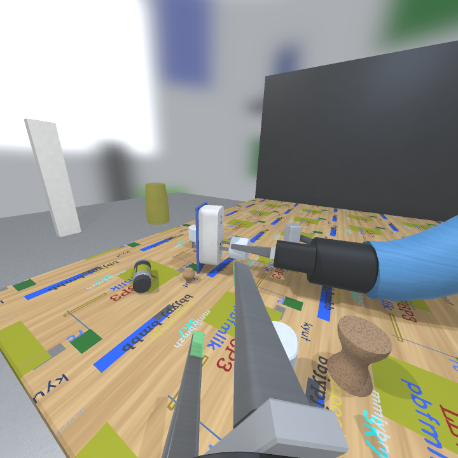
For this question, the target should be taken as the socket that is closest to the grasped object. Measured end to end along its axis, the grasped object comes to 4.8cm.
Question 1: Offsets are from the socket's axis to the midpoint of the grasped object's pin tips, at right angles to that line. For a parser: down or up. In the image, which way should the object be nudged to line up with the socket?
down
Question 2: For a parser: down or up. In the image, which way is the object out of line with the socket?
up
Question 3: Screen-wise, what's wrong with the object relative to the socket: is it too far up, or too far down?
It's too far up on the screen.
